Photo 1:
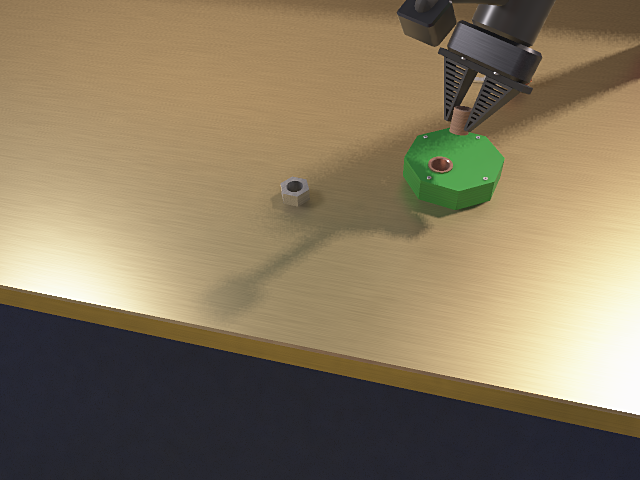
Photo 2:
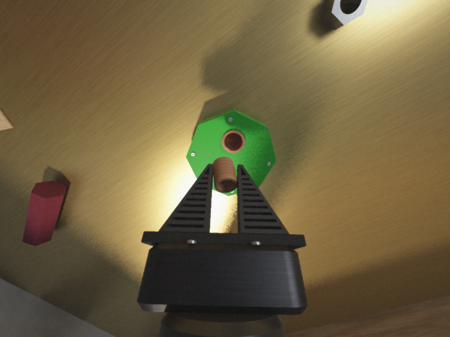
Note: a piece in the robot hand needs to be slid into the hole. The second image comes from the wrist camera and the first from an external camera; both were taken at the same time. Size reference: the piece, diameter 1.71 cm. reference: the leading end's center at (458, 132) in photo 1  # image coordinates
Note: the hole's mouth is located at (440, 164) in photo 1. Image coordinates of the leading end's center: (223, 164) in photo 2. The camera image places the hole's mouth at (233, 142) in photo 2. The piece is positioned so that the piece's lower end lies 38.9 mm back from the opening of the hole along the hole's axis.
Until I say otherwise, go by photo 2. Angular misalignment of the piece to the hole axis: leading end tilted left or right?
left
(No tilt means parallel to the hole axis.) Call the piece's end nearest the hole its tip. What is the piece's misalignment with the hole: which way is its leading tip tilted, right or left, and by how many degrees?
Left, 7 degrees
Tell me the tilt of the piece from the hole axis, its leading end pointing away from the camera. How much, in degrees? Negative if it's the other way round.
-18
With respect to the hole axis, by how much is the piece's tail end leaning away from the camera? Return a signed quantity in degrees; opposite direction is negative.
+18
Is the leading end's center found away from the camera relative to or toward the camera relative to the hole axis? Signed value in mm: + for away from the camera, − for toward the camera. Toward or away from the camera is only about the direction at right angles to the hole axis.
+7.1
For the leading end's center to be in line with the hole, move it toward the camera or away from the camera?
toward
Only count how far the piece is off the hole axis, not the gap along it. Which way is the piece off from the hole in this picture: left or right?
left
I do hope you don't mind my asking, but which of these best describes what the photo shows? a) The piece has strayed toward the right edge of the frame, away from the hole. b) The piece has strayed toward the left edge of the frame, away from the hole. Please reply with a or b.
b
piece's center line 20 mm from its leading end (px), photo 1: (463, 110)
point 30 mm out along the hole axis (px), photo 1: (444, 139)
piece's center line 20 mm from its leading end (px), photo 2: (226, 183)
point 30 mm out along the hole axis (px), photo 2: (234, 152)
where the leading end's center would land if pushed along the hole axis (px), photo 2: (223, 149)
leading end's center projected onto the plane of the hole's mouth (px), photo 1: (453, 165)
